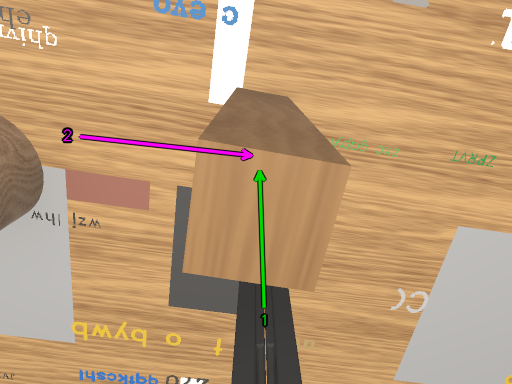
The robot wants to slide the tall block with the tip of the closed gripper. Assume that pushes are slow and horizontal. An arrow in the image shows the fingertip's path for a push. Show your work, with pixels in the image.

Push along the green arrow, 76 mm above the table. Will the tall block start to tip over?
Center of mass: [258, 145]
Path: [264, 306] to [259, 171]
The push is 76 mm up, and the edge of the base is 12 mm past the center of mass.
Tipping takes table friction over about 0.2, and most tables have more.
Answer: Yes.
